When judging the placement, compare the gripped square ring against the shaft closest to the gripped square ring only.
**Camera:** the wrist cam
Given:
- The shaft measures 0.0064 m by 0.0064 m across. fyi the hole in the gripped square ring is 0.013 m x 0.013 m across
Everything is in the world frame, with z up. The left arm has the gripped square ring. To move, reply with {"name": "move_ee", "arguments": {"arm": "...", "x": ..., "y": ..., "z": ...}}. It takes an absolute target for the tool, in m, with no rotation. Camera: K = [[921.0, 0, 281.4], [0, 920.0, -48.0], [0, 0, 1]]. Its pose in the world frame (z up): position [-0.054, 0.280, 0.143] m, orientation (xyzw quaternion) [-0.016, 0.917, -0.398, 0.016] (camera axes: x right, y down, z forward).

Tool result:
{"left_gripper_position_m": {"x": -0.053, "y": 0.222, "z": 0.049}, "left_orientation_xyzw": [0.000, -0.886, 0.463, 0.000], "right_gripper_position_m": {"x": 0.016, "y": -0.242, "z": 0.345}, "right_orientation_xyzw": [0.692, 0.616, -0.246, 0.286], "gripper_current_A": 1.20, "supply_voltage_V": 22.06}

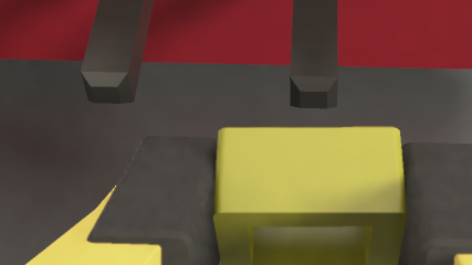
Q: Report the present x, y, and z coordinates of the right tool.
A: {"x": 0.016, "y": -0.242, "z": 0.345}
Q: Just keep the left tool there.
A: {"name": "move_ee", "arguments": {"arm": "left", "x": -0.053, "y": 0.222, "z": 0.049}}
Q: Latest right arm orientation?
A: [0.692, 0.616, -0.246, 0.286]
